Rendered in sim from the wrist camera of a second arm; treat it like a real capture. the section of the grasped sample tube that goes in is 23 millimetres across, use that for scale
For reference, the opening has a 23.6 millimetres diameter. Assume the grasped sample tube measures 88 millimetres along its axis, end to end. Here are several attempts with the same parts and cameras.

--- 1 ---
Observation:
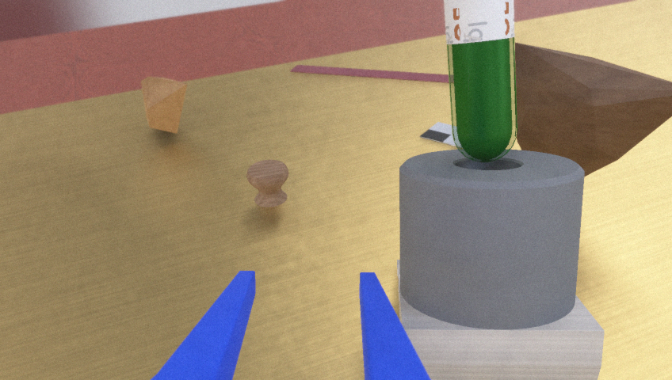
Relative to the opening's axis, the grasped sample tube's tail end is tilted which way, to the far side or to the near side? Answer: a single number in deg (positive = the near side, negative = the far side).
+2
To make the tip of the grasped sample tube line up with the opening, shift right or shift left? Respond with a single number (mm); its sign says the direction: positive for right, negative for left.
+1
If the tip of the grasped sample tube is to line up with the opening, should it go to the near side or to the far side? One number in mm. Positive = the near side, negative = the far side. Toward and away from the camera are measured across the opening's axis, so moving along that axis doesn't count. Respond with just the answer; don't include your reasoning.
+2
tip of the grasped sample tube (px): (485, 161)
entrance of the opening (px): (487, 163)

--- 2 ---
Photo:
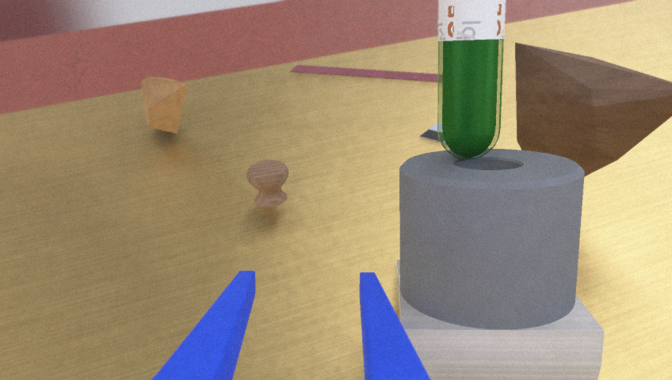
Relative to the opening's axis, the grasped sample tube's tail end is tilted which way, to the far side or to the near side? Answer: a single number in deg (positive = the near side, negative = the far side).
0
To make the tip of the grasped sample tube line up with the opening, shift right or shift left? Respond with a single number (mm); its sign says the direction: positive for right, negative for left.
+7
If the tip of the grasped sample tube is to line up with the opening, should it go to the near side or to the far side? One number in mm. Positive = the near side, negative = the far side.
+6
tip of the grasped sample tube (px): (467, 158)
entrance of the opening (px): (487, 163)

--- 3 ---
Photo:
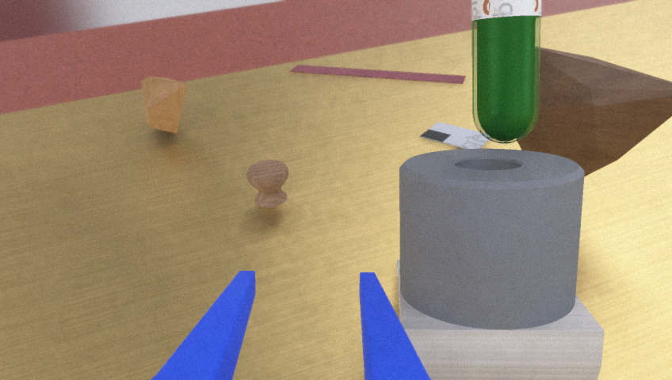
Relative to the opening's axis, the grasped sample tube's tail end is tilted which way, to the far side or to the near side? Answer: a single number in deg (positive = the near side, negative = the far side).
-1
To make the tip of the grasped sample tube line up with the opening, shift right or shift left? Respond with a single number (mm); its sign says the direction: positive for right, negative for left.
-6
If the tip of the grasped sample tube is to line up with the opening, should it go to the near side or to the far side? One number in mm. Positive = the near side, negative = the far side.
+2
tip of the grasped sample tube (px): (504, 142)
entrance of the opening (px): (487, 163)

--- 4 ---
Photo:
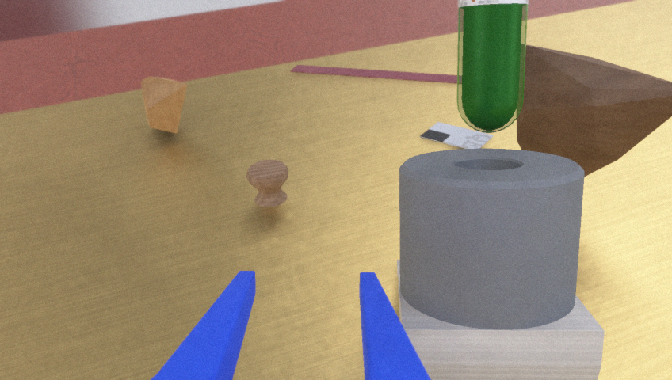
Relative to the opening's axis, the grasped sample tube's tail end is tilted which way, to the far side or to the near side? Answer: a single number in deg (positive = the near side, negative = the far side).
0
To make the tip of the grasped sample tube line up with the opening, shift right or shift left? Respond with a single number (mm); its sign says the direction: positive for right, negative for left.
0
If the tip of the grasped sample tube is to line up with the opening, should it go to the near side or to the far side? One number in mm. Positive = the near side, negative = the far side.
0
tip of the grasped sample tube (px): (488, 131)
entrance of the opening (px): (487, 163)

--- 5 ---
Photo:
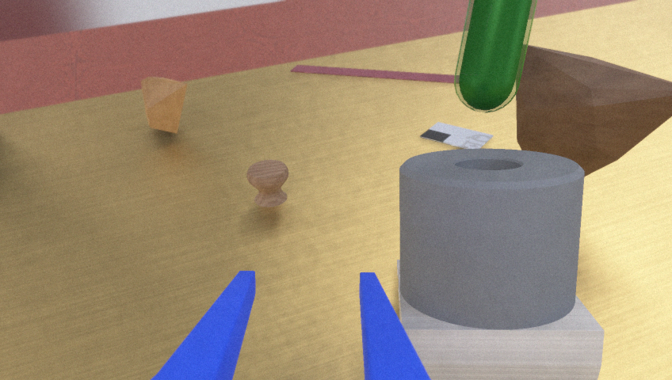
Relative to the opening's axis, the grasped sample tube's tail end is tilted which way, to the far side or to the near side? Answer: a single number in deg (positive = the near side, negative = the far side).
-7
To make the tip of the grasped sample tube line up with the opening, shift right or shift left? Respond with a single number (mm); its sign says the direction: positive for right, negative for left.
+3
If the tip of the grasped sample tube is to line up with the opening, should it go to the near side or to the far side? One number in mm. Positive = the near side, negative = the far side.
+2
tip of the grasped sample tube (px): (480, 111)
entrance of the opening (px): (487, 163)

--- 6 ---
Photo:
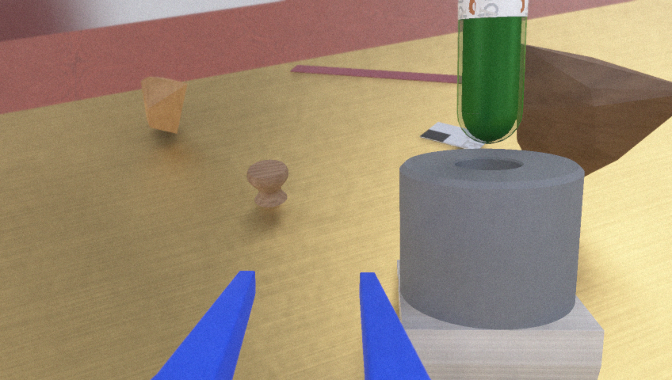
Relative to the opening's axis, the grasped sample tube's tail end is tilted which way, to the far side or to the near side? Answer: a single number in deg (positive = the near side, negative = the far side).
0
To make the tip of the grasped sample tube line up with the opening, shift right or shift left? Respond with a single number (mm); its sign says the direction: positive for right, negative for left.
0
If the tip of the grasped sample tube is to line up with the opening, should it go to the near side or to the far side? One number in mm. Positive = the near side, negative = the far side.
0
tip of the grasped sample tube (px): (488, 142)
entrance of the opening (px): (487, 163)

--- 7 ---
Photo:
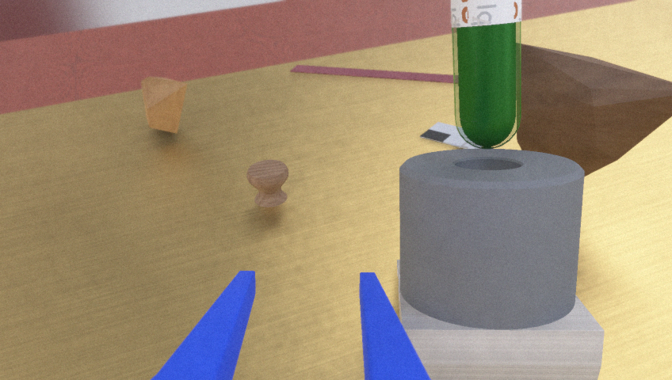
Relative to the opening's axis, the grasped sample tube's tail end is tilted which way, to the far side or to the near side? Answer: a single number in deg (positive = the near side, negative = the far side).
+3
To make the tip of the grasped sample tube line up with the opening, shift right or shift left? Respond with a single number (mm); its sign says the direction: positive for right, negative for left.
0
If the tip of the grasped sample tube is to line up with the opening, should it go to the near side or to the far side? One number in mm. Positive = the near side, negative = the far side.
0
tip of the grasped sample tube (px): (487, 147)
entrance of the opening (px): (487, 163)

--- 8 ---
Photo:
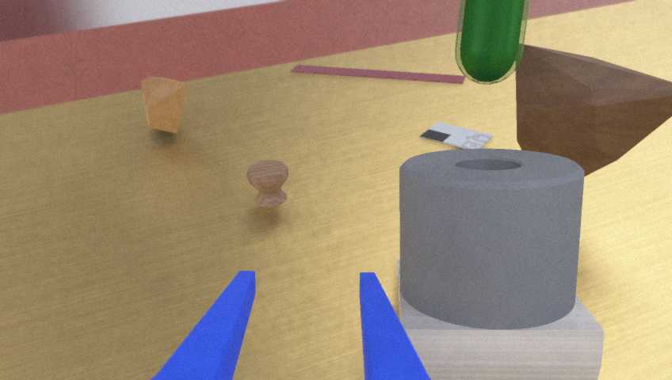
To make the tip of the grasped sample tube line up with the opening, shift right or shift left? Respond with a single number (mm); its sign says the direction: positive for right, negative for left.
+2
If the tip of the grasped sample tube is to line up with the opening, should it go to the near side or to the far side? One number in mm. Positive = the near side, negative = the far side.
-1
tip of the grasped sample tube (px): (484, 83)
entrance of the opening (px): (487, 163)
